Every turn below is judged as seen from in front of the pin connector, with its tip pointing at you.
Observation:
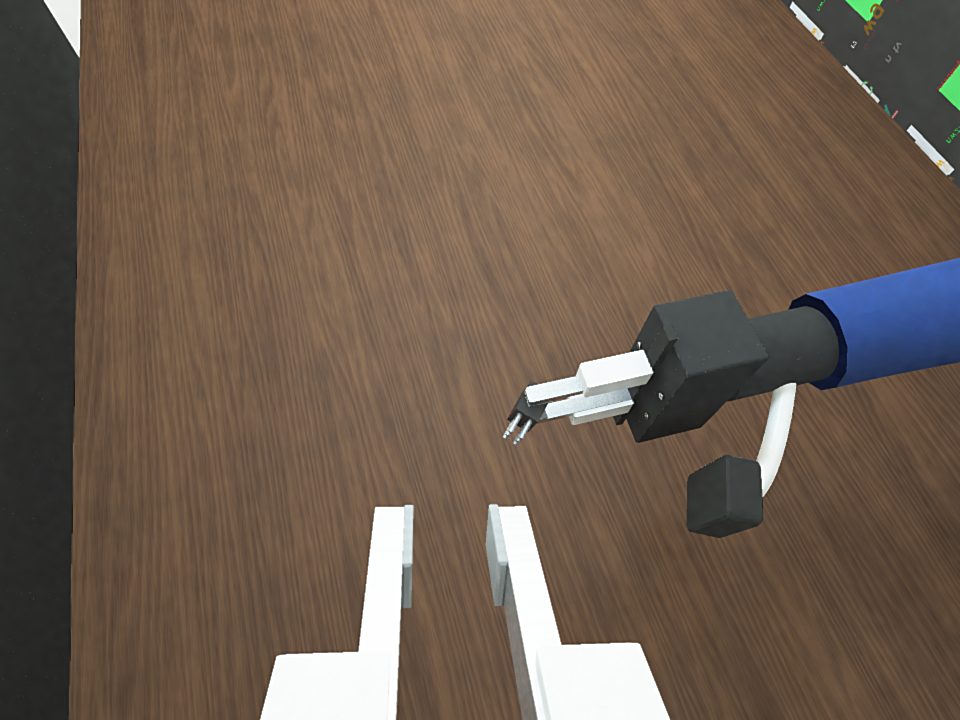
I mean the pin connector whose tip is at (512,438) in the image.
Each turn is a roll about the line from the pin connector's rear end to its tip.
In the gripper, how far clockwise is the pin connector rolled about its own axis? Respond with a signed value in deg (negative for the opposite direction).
11.6
